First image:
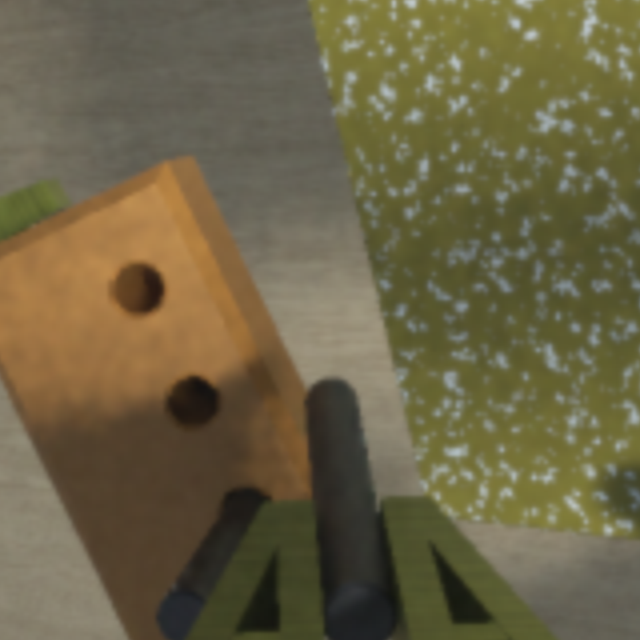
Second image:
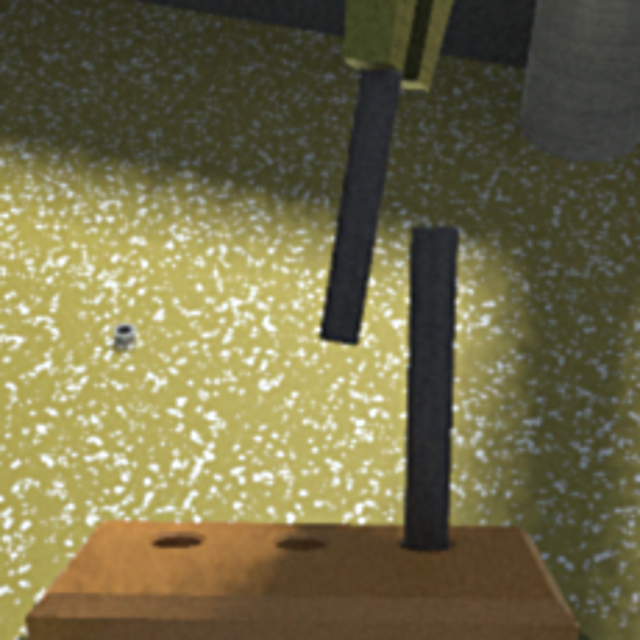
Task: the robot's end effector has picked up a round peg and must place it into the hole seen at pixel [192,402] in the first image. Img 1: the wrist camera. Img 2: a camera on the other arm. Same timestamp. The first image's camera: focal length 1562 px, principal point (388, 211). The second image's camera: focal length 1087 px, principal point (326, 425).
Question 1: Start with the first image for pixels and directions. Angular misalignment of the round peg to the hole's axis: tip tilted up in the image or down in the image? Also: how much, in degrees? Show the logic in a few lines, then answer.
Tip at (331, 401)
50 mm back along its center line: (356, 597)
If it were straight, that would be at (257, 536)
The difference has a component of 62.2 px down in the image
At about 13.17 px/mm, that's 62.2 / 13.17 = 4.7 mm
Its tail end leans asin(4.7 / 50) = 5° that way, so its tip points up in the image
Final answer: 5° up

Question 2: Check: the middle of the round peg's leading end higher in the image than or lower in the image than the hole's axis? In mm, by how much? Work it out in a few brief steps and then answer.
Tip at (331, 401), hole at (192, 402)
Gap along the axis ≈ 21.9 mm
Pushed straight in, it lands at (351, 365)
Its miss has a component of 39.2 px up in the image
Scale that way ≈ 8.2 px/mm
Offset = 39.2 / 8.2 = 4.8 mm
Final answer: 4.8 mm higher

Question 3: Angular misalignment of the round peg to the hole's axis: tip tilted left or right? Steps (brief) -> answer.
Tip at (331, 401)
50 mm back along its center line: (356, 597)
If it were straight, that would be at (257, 536)
The difference has a component of 98.1 px right
At about 13.37 px/mm, that's 98.1 / 13.37 = 7.3 mm
Its tail end leans asin(7.3 / 50) = 8° that way, so its tip points left
Final answer: Left
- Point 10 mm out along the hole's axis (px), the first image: (175, 419)
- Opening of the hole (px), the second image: (301, 541)
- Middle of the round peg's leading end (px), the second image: (338, 343)
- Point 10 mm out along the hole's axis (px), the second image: (301, 461)
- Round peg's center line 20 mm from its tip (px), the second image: (362, 194)
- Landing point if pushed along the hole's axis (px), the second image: (336, 499)

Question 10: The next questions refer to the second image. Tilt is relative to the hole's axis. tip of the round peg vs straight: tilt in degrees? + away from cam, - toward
-5°

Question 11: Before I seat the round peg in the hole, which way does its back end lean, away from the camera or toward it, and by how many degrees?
Away from the camera, by 5 degrees.
